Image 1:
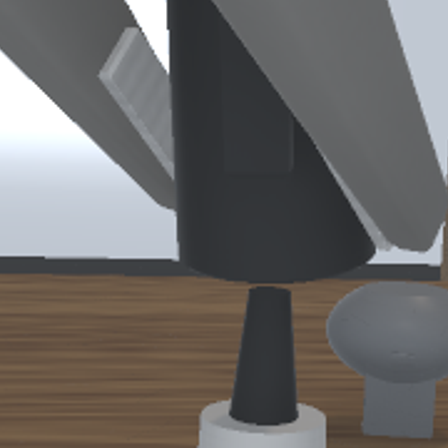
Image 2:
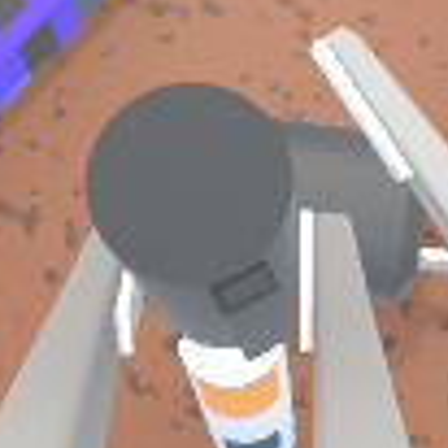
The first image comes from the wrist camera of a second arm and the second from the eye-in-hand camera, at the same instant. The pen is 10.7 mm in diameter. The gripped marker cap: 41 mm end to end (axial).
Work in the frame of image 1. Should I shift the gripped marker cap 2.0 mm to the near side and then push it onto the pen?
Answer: No. That move goes the wrong way. Tilt the gripped marker cap's tail end 4° right and 7° to the far side, pivoting on its bottom. Move the gripped marker cap 2.0 mm to the far side. Then slide it straight on.
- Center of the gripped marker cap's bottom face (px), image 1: (277, 254)
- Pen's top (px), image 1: (269, 290)
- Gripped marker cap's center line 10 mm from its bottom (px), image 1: (273, 122)
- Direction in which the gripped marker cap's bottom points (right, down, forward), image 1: [0.01, 0.95, 0.31]
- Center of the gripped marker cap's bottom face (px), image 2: (227, 274)
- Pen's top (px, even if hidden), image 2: (214, 270)
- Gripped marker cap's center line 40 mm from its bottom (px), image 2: (190, 184)
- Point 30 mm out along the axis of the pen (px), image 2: (187, 160)
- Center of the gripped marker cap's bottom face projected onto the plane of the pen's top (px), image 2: (229, 283)
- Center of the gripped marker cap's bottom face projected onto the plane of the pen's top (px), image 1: (275, 296)

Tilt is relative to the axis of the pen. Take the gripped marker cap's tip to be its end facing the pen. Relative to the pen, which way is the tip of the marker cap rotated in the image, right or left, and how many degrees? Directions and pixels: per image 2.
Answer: Right, 2 degrees

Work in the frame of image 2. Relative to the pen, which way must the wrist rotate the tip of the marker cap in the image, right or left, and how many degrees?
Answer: Left, 2 degrees
